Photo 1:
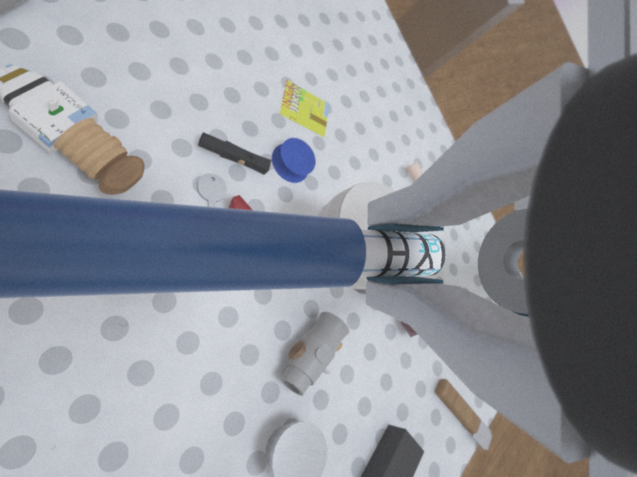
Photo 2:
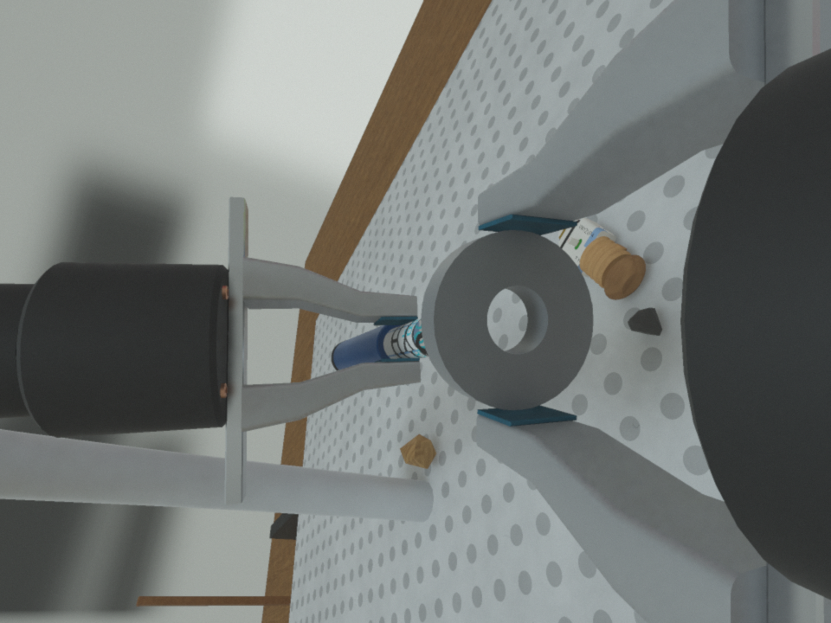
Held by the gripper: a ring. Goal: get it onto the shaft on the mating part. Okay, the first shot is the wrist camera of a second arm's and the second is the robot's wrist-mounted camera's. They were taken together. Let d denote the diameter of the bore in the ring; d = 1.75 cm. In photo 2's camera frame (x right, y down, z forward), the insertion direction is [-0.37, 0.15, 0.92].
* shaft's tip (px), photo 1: (428, 254)
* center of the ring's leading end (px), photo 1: (521, 259)
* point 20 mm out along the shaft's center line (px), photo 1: (464, 255)
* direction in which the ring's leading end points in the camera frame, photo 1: [-0.89, -0.18, -0.42]
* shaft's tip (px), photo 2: (432, 335)
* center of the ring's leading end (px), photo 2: (499, 319)
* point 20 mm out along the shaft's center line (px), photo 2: (456, 329)
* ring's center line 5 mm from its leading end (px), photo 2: (508, 319)
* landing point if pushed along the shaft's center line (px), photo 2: (424, 338)
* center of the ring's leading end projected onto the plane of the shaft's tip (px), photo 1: (435, 257)
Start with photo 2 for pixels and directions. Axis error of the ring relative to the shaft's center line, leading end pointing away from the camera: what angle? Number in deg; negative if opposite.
6
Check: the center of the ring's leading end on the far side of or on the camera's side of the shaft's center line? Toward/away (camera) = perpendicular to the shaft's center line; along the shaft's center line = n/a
camera's side
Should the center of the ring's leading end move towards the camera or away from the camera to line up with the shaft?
away
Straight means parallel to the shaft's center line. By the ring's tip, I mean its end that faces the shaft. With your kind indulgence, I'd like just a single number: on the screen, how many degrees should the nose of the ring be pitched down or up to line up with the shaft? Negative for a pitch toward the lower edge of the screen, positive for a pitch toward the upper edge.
-7°
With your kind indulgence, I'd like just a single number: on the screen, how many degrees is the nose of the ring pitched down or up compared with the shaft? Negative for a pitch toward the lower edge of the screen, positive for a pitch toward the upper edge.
+7°
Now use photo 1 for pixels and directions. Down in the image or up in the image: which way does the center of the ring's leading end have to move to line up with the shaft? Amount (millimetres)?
1.1 mm up
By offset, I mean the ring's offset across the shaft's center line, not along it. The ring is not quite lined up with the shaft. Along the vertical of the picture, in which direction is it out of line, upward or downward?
Downward
